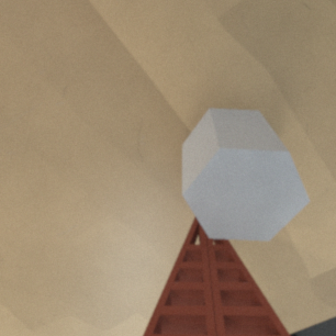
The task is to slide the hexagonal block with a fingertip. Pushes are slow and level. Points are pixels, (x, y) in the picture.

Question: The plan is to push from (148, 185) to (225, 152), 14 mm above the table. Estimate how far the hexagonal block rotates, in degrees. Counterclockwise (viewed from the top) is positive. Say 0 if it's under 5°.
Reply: -29
